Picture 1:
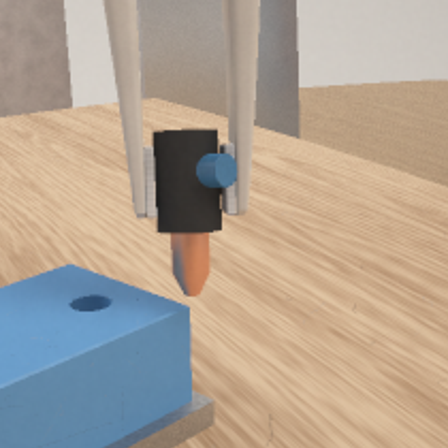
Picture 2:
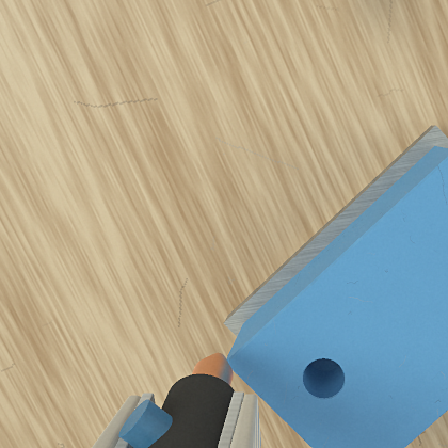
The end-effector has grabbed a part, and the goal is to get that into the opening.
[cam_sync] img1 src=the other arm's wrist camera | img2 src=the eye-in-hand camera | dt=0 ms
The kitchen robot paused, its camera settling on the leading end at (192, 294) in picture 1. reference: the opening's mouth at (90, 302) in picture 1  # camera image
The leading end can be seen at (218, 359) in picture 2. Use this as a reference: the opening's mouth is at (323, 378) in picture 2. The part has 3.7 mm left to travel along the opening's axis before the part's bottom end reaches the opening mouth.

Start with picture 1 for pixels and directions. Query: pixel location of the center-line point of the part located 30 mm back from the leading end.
(186, 163)
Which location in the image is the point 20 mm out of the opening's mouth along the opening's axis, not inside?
(84, 223)
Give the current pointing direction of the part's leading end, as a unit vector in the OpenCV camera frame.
[0.06, 0.98, 0.21]
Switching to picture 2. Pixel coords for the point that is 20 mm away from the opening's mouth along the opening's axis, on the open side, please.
(320, 424)
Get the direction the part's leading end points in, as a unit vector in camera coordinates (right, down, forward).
[-0.01, -0.33, 0.94]
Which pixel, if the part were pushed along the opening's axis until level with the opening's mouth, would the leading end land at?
(221, 352)
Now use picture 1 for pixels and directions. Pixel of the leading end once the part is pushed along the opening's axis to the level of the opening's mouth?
(192, 309)
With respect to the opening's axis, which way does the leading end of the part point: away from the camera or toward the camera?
toward
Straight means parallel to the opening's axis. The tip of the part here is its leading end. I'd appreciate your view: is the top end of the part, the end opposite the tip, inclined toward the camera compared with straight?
No
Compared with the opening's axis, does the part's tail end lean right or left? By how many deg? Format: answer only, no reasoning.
right, 0.4°
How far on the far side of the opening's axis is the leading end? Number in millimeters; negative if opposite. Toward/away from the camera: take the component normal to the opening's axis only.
-7.5
